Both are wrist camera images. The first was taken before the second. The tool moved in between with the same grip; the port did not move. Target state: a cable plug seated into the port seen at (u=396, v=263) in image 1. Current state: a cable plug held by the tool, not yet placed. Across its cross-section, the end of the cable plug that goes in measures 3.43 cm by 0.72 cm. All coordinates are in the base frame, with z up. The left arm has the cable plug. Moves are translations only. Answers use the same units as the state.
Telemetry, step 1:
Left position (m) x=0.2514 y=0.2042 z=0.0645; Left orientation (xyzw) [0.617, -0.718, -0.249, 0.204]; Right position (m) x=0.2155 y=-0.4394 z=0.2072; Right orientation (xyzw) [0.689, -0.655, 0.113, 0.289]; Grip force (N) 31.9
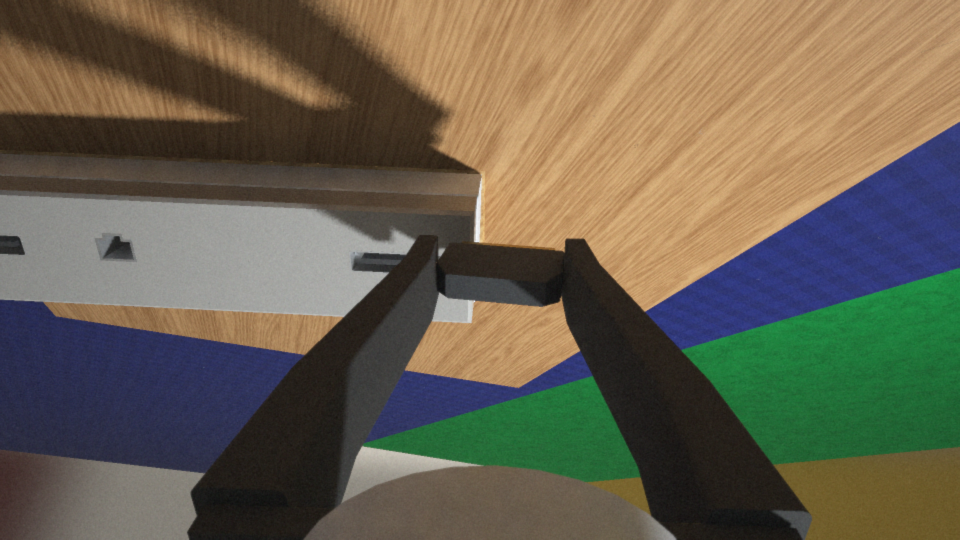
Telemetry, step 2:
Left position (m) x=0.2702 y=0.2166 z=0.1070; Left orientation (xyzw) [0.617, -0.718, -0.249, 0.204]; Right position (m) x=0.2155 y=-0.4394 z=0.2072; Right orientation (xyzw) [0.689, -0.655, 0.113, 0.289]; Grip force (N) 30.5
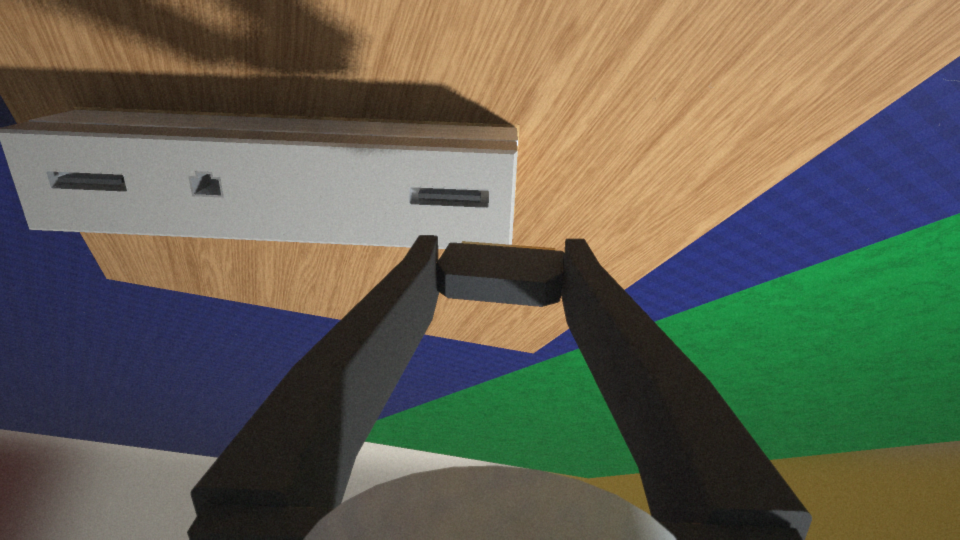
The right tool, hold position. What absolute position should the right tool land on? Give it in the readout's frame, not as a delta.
x=0.2155 y=-0.4394 z=0.2072
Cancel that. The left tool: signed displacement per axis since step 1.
x=0.0188 y=0.0124 z=0.0425
